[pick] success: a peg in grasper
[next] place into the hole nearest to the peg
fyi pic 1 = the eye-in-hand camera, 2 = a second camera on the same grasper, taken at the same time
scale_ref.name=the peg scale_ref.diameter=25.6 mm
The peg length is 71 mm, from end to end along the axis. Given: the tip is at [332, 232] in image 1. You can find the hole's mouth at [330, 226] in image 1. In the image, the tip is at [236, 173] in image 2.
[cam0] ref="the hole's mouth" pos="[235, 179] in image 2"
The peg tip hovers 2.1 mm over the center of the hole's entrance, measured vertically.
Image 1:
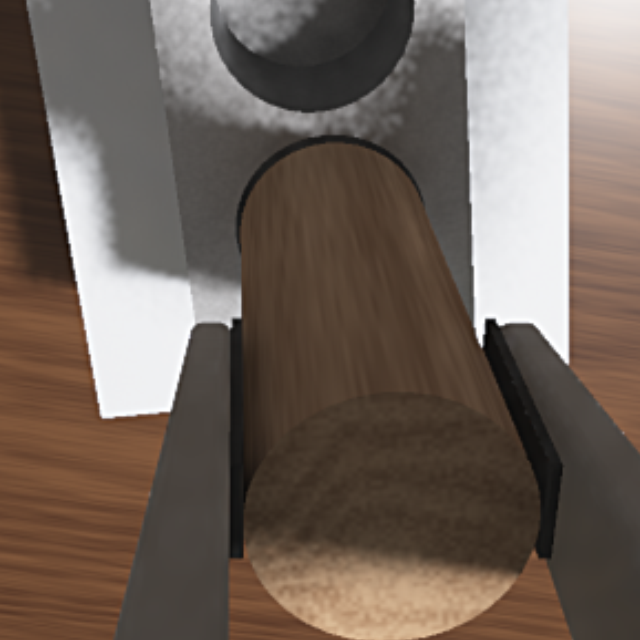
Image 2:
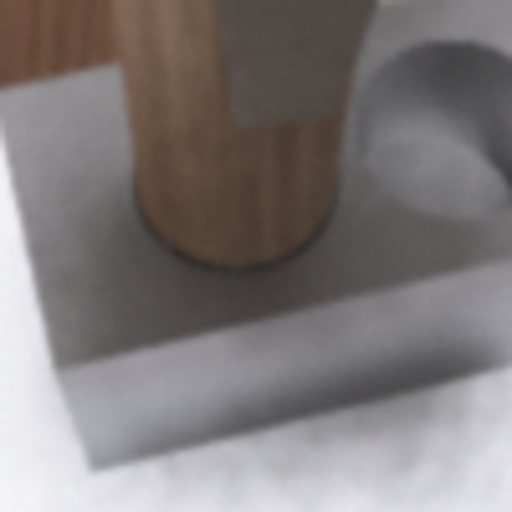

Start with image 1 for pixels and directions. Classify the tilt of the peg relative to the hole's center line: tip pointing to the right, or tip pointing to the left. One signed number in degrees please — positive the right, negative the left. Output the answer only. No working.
0
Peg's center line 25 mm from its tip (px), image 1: [347, 305]
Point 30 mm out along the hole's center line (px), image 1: [348, 316]
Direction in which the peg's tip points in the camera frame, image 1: [0.00, -0.41, 0.91]
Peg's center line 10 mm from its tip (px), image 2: [237, 134]
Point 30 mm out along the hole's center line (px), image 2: [237, 51]
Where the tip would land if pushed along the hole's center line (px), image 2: [236, 180]
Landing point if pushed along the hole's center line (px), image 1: [331, 226]

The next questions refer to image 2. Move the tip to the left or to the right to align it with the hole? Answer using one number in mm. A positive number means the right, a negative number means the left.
0
